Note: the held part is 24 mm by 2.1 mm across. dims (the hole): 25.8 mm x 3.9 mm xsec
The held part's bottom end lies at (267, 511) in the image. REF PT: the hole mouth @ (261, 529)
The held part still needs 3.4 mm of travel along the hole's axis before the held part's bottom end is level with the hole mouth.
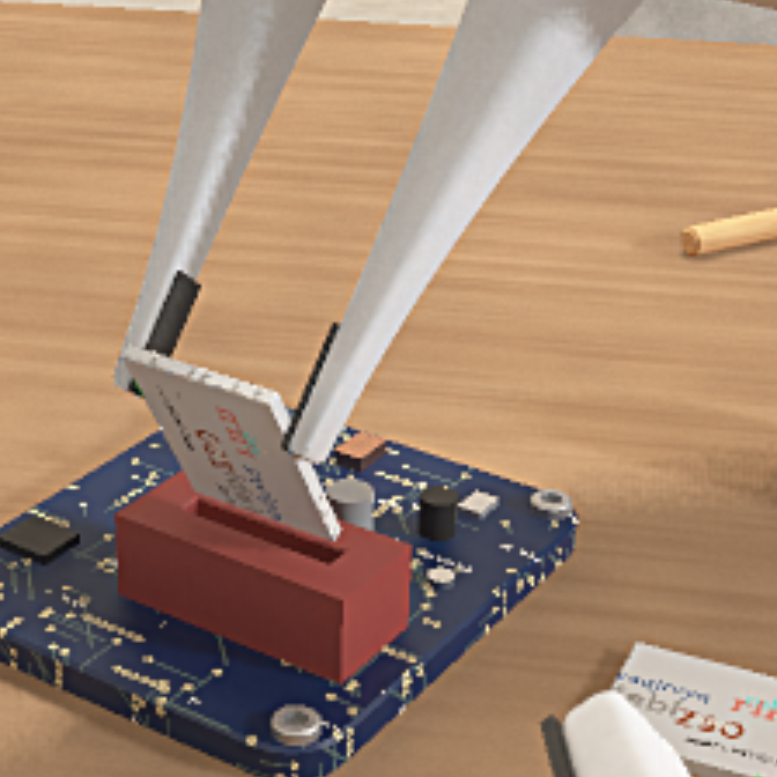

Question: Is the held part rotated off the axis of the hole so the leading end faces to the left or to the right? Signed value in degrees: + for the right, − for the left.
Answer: 16.4

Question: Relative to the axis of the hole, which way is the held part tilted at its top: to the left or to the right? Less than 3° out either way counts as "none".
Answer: Left

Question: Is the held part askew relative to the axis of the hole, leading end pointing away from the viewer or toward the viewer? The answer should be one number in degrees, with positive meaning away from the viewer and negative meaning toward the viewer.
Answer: 24.8

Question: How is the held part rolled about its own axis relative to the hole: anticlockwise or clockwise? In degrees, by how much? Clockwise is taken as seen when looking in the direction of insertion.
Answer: 0.0°

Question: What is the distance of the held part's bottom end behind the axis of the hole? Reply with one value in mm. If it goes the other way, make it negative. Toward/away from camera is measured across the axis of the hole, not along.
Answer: -0.7

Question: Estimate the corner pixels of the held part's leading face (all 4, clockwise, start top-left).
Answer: (203, 481), (341, 530), (334, 542), (195, 492)

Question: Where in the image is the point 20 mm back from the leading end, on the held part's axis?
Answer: (225, 428)

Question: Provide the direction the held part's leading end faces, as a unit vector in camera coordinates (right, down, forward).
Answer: [0.27, 0.55, 0.79]

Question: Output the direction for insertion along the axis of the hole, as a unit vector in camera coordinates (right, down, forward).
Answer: [-0.01, 0.86, 0.50]

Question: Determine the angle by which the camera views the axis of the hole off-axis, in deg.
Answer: 59.2°

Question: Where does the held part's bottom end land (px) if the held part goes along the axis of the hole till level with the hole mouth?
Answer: (267, 531)
